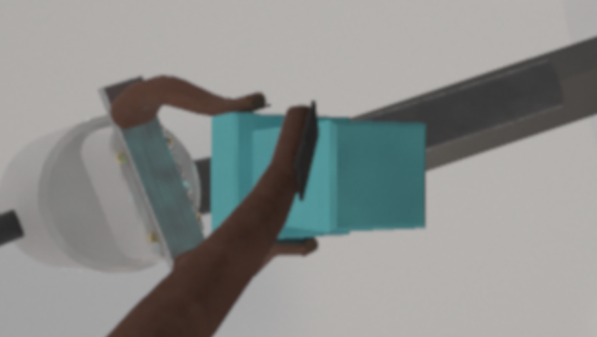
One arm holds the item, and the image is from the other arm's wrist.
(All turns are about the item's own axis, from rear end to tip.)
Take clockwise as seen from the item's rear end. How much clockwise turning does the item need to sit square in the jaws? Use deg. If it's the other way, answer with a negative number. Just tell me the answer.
+21
